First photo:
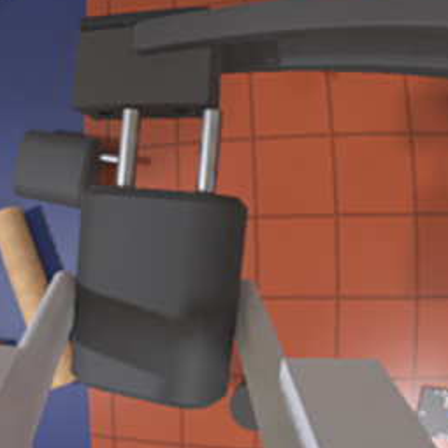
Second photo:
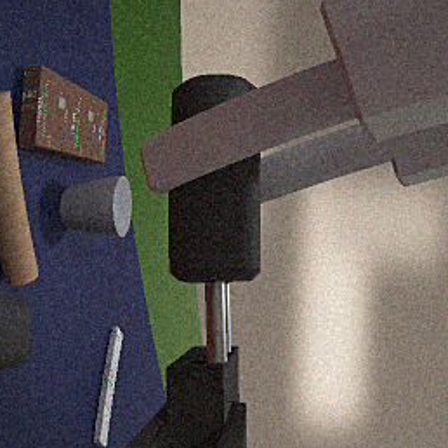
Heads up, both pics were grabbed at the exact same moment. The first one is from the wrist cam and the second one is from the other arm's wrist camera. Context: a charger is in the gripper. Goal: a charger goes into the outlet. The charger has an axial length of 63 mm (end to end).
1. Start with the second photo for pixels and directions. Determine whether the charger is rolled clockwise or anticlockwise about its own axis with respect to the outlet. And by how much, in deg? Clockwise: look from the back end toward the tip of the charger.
anticlockwise, 4°

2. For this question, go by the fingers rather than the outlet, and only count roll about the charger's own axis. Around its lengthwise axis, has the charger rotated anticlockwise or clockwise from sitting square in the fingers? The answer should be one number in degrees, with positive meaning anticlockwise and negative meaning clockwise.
22

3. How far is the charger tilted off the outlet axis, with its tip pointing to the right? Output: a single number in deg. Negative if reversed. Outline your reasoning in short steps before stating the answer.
Tip at (220, 358)
50 mm back along its center line: (217, 150)
If it were straight, that would be at (225, 148)
The difference has a component of 7.1 px to the left
At about 4.18 px/mm, that's 7.1 / 4.18 = 1.7 mm
Its back end leans asin(1.7 / 50) = 2° that way, so its tip points to the right
Answer: 2

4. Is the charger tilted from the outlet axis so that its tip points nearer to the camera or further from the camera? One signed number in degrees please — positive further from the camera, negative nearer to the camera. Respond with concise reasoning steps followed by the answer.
If it were straight, the charger would be seen about 80° from end-on
It's seen about 83° from end-on
Its back end leans 83 - 80 = 3° further from the camera, so its tip points nearer to the camera
Answer: -3

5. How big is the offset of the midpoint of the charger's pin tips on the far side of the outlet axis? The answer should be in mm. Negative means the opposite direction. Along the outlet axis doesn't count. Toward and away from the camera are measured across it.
-8.4
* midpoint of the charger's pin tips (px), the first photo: (171, 109)
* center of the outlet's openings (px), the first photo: (145, 112)
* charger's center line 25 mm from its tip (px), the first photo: (161, 221)
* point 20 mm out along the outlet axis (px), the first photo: (140, 196)
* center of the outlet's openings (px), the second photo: (206, 355)
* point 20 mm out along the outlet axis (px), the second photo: (206, 276)
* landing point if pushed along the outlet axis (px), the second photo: (220, 361)
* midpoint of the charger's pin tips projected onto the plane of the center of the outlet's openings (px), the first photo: (171, 106)

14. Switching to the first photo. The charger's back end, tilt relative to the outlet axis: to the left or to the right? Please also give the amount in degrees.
left, 2°

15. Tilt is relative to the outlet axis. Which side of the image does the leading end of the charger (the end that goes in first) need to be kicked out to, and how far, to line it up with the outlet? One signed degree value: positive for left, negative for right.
2°
